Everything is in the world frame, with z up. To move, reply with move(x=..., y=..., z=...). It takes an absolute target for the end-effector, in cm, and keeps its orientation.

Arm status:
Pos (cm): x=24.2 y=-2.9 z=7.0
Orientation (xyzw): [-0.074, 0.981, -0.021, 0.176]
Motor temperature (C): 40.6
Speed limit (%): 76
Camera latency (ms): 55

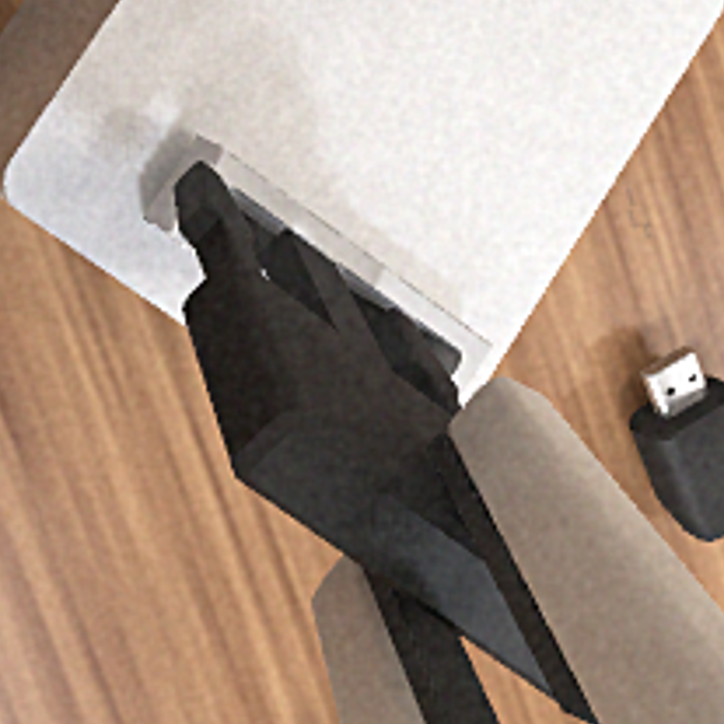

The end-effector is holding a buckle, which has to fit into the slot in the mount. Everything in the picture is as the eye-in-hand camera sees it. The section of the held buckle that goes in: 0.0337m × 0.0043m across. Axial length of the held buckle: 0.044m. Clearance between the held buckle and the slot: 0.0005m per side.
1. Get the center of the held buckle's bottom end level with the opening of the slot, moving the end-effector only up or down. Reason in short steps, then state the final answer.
Now at x=24.2 y=-2.9 z=7.0
Move by x=0.0 y=0.0 z=-0.5
x: 24.2 + 0.0 = 24.2
y: -2.9 + 0.0 = -2.9
z: 7.0 - 0.5 = 6.5
Answer: move(x=24.2, y=-2.9, z=6.5)
